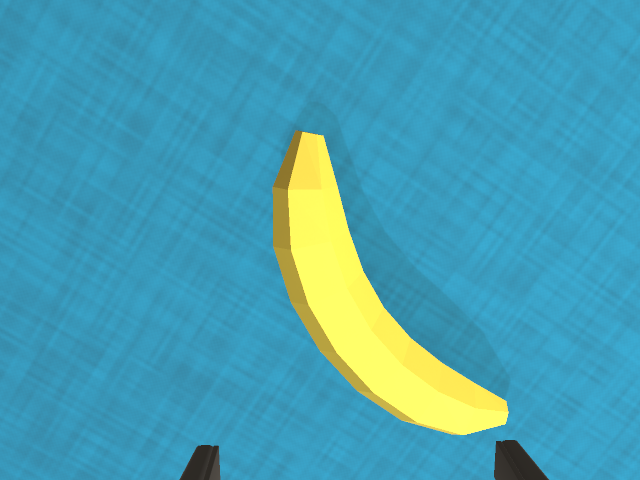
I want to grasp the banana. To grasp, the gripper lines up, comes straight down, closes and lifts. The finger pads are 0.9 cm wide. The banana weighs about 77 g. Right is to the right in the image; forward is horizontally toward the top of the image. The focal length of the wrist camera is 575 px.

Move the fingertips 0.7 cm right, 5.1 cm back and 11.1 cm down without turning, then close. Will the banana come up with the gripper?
No.
